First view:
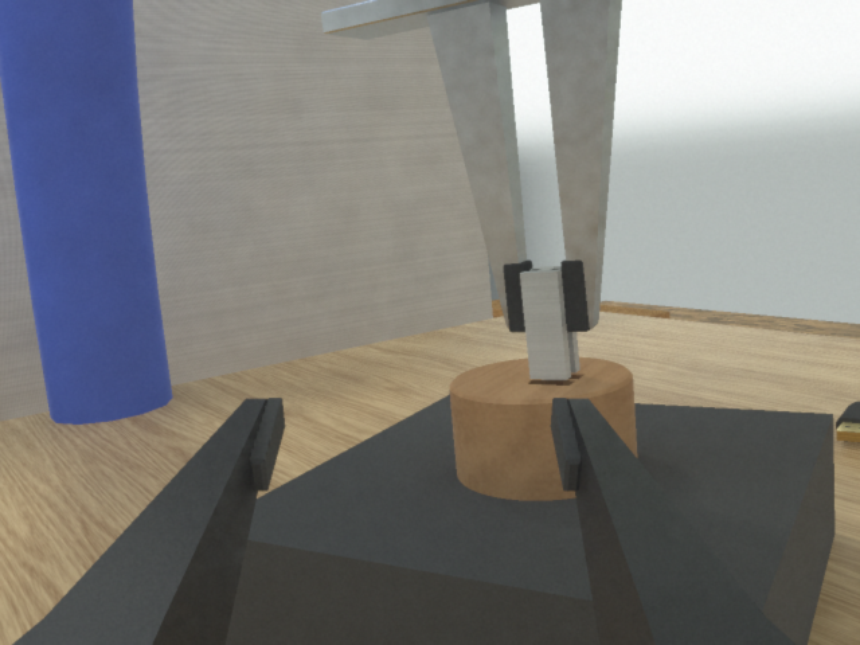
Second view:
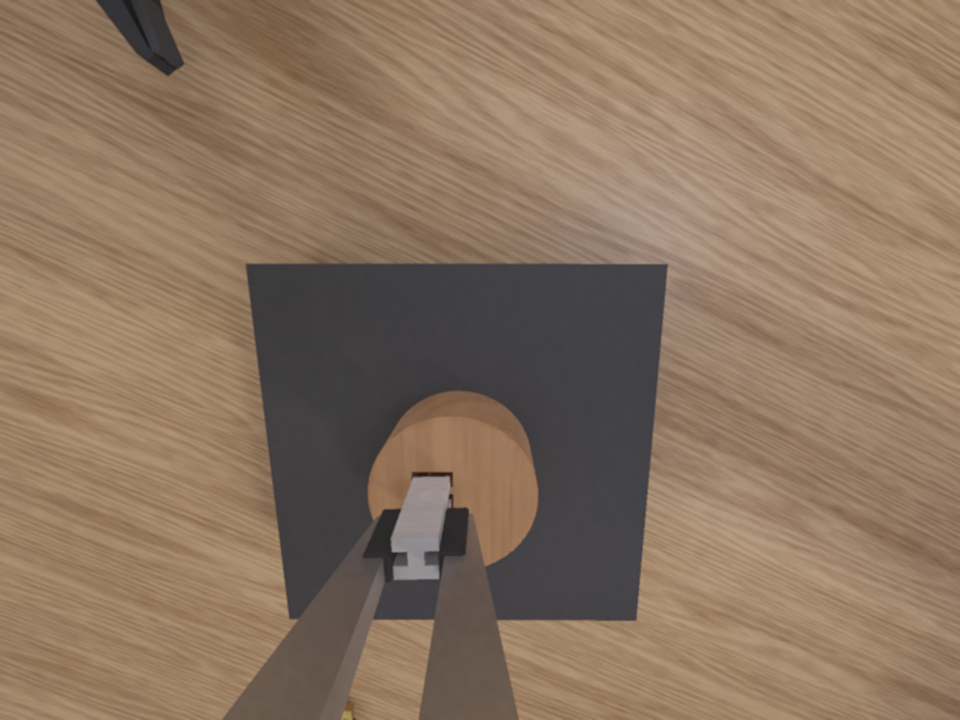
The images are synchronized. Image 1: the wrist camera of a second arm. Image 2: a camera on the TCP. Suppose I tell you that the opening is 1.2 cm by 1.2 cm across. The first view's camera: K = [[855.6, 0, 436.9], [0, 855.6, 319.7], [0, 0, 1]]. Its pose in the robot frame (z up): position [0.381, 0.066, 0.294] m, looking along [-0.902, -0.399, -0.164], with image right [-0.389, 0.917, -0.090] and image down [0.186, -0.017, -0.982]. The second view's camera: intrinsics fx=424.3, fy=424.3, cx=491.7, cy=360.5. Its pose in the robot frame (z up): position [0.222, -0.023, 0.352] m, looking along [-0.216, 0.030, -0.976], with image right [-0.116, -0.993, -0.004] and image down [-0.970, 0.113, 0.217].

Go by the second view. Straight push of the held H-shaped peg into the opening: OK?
Yes. It's lined up and straight, so slide it straight in.
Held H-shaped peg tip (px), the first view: [555, 374]
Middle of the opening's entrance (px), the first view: [555, 379]
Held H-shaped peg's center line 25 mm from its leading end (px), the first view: [547, 284]
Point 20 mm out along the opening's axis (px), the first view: [550, 307]
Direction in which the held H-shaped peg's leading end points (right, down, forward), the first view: [0.11, 0.98, 0.17]
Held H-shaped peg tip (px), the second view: [432, 493]
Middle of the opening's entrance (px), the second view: [432, 491]
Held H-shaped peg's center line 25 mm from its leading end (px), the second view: [418, 547]
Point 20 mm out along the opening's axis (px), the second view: [421, 532]
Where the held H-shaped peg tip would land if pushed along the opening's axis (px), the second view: [432, 491]
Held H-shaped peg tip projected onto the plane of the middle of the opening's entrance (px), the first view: [555, 379]
